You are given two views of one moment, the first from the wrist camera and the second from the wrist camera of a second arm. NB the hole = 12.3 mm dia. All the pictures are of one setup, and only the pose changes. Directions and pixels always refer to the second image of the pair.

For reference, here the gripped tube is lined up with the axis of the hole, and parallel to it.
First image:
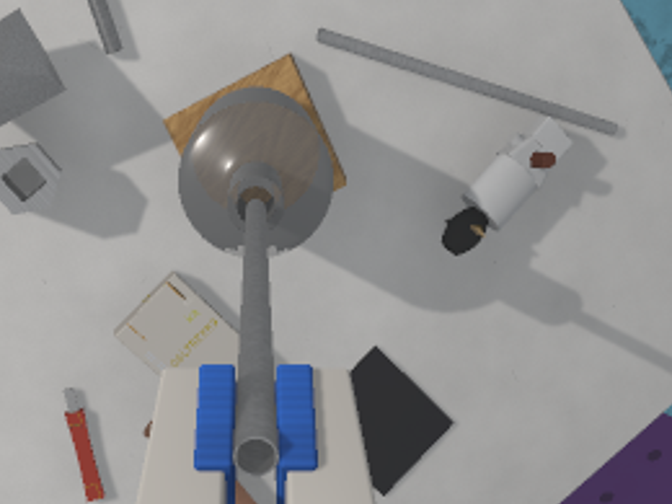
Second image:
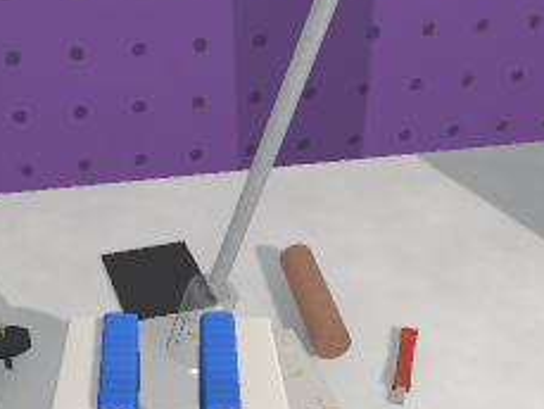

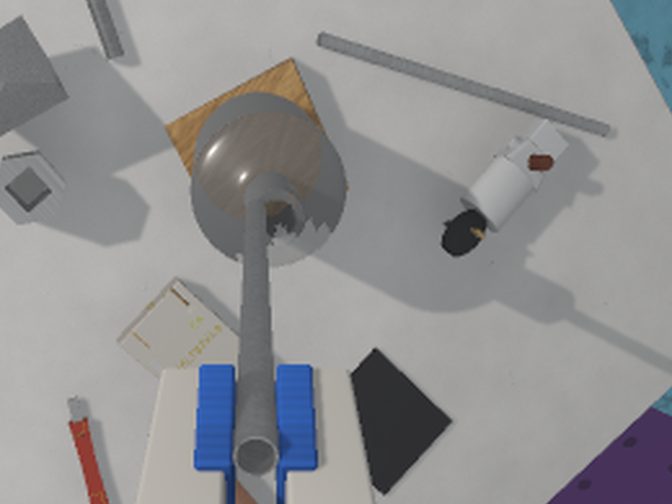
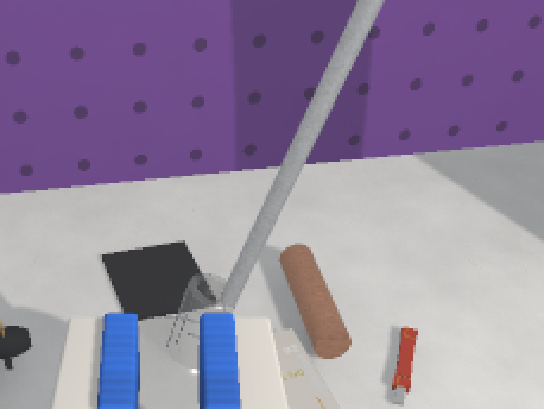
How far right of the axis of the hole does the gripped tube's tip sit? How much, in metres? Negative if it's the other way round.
0.0059
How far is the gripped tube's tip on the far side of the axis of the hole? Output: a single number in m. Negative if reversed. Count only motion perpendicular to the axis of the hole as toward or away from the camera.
-0.0049
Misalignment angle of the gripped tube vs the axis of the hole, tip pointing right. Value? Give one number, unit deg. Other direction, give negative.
-3
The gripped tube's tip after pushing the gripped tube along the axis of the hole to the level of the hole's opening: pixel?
[226, 303]
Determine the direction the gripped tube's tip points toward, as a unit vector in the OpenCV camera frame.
[-0.29, 0.70, 0.65]
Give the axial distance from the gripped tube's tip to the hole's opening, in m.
0.0016

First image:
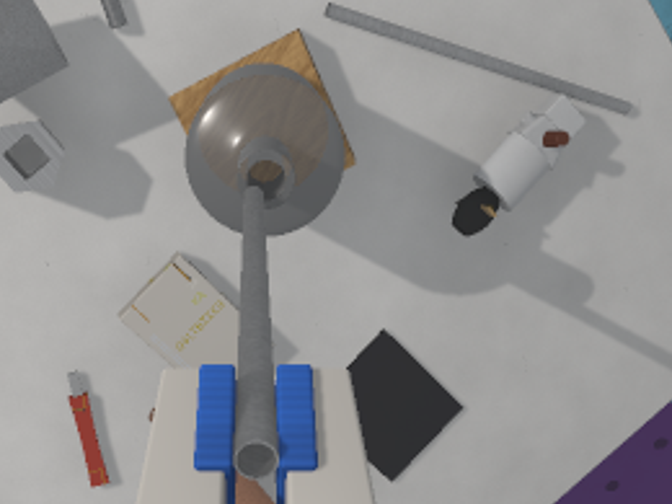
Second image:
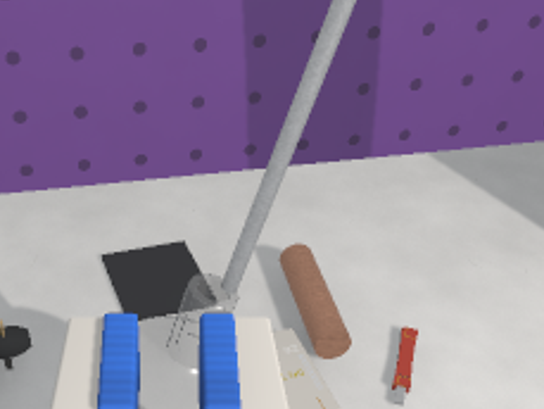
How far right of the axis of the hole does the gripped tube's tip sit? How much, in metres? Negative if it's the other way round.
0.0046
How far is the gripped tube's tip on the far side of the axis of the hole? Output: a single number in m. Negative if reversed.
0.0037
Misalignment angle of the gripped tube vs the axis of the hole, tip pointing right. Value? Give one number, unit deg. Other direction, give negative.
0
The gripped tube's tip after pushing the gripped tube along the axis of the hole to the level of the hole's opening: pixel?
[228, 288]
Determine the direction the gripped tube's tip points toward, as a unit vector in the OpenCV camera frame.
[-0.26, 0.75, 0.61]
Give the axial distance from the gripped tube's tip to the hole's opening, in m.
0.0002

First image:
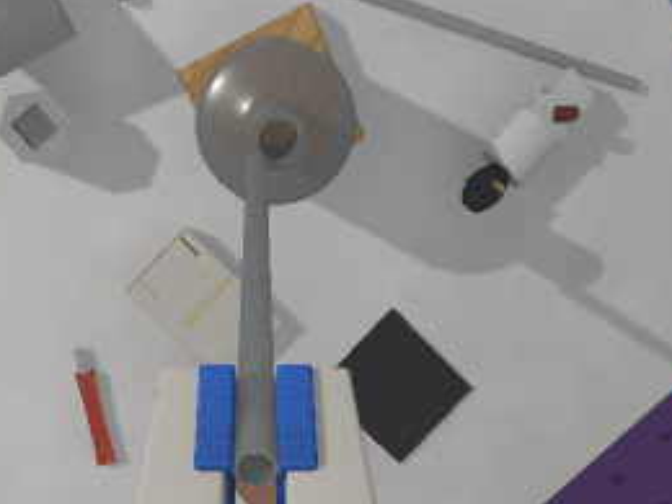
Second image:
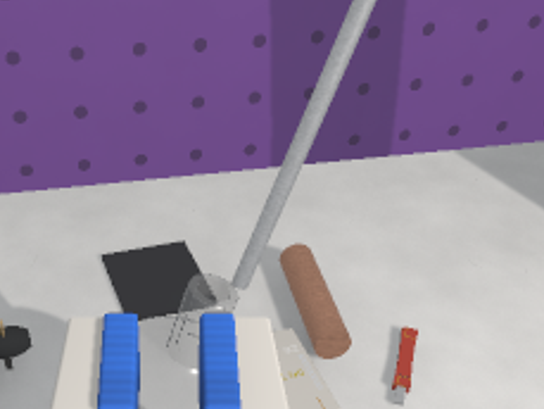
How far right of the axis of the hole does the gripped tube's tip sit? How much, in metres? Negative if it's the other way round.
0.0078
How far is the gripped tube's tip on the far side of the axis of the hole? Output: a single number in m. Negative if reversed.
0.0047
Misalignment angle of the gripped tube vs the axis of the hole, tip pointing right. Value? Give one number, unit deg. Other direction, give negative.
-1
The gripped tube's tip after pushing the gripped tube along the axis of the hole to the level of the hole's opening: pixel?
[237, 290]
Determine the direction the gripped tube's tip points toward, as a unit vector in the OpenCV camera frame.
[-0.30, 0.78, 0.55]
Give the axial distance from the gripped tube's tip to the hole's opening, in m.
0.0029

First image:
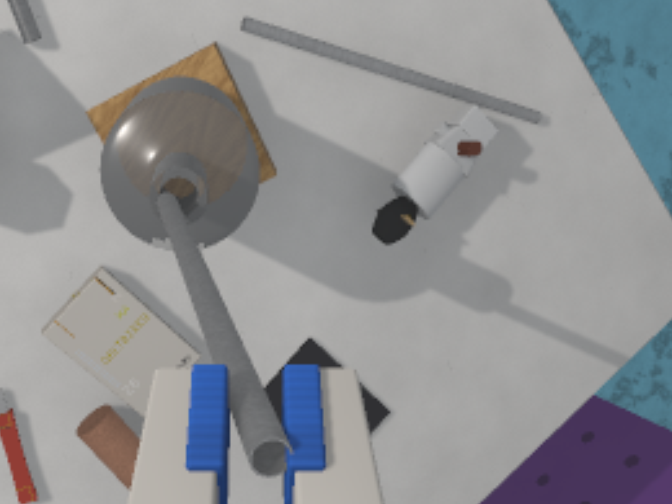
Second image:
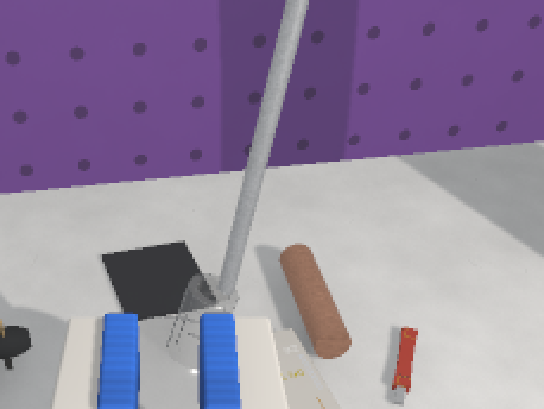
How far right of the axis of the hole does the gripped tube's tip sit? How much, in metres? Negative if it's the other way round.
0.0039
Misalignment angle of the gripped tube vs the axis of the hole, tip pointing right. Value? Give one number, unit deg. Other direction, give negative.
6
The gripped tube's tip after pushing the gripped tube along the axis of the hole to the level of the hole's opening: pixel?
[224, 293]
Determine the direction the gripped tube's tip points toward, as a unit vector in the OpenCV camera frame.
[-0.16, 0.79, 0.59]
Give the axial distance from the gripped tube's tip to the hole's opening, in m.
0.0018

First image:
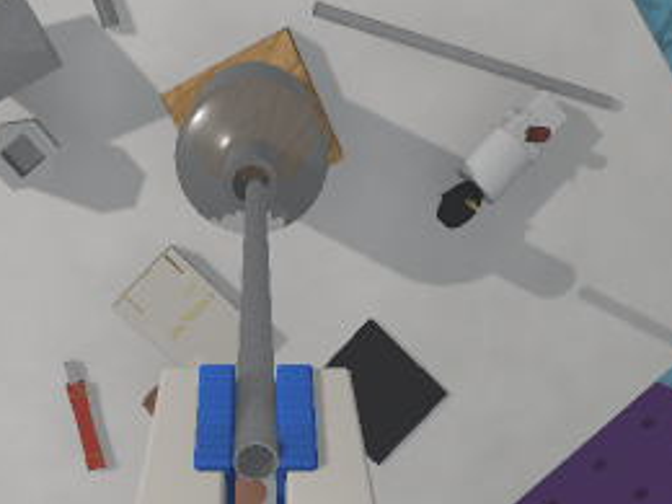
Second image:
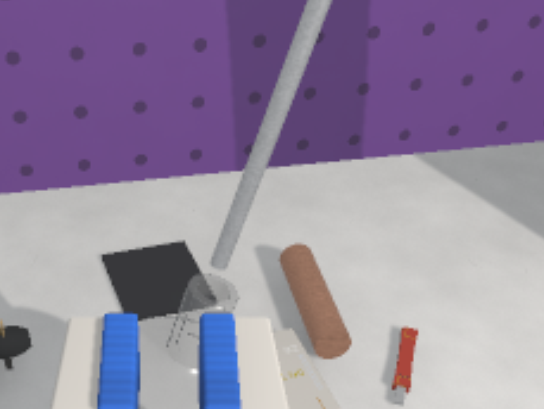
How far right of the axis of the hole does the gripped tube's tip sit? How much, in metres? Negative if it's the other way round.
-0.0016
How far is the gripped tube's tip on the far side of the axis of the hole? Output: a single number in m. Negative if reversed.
-0.0006
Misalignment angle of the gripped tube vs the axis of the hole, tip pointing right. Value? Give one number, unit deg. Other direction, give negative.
0
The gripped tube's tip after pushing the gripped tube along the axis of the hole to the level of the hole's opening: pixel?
[209, 288]
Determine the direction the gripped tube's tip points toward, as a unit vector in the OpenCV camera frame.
[-0.25, 0.74, 0.63]
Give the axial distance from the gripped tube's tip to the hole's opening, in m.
0.0113
